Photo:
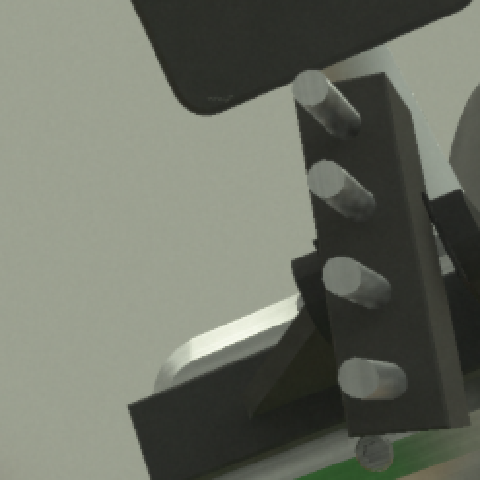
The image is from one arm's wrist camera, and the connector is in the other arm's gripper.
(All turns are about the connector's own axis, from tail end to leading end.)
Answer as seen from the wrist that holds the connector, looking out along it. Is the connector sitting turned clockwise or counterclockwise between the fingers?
Counterclockwise
